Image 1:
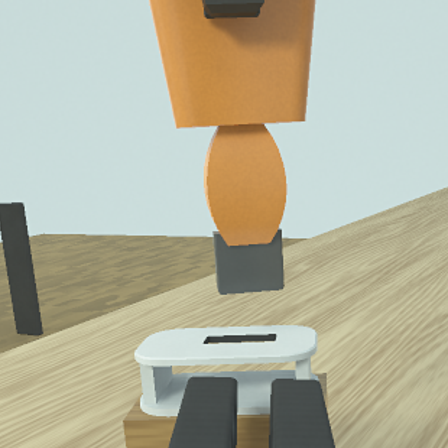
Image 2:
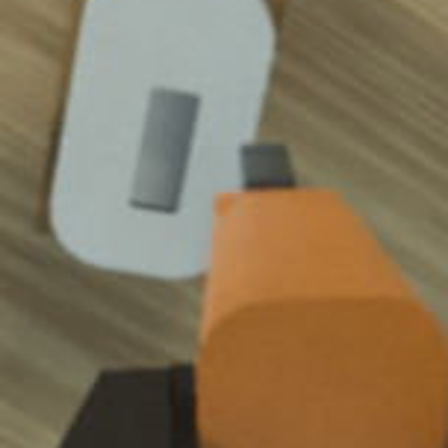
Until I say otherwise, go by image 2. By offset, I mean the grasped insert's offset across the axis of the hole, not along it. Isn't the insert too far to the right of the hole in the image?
Yes
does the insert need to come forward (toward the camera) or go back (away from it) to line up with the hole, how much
forward, 6 mm
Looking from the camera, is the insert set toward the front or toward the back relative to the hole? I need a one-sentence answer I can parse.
It is set toward the back.
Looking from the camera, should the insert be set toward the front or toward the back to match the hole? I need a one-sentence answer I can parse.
It should be set toward the front.
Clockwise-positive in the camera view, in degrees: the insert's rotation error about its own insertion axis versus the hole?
-12°
